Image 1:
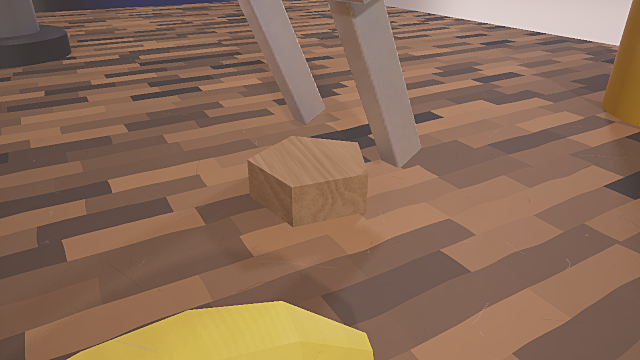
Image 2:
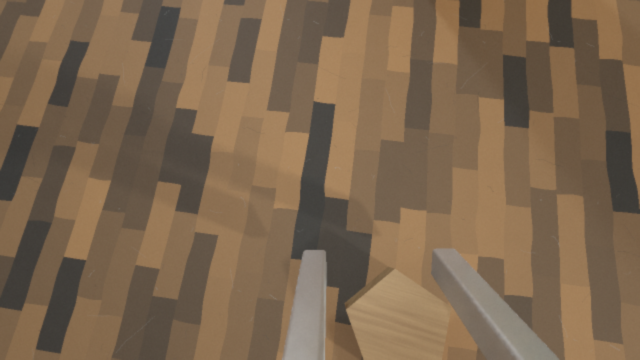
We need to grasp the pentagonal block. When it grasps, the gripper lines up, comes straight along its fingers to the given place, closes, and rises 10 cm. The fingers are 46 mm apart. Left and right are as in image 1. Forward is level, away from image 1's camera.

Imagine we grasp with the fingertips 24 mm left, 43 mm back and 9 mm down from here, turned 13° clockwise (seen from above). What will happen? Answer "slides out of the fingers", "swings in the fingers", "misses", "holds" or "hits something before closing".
hits something before closing
